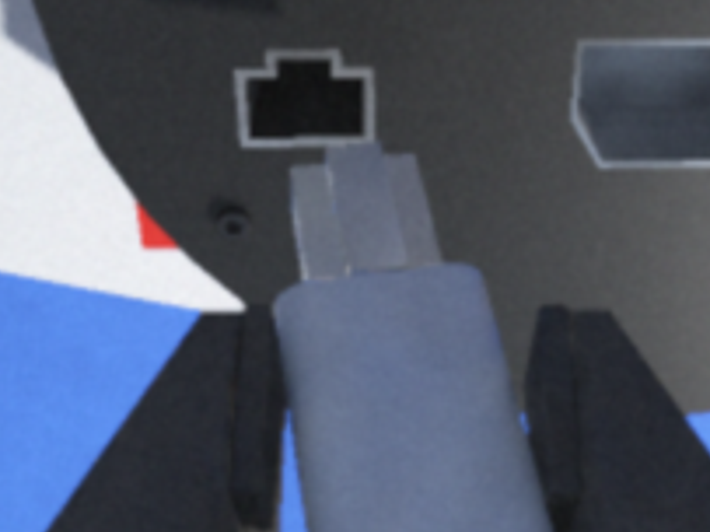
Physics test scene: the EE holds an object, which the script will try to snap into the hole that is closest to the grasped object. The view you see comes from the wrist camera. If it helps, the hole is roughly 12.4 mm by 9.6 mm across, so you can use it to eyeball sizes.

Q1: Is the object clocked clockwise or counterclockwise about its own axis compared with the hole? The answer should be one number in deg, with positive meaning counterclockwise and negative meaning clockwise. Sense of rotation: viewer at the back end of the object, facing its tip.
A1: 0.0
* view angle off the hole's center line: 29.8°
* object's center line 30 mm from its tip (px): (409, 460)
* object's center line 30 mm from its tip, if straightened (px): (346, 404)
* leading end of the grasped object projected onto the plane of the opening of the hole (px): (354, 113)
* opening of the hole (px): (305, 108)
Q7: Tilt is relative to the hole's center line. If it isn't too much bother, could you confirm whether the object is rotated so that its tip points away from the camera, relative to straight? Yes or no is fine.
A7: No
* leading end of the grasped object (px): (352, 182)
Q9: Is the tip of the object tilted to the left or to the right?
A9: The tip is tilted to the left.
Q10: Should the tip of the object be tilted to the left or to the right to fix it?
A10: The tip should be tilted to the right.
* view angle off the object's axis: 48.1°
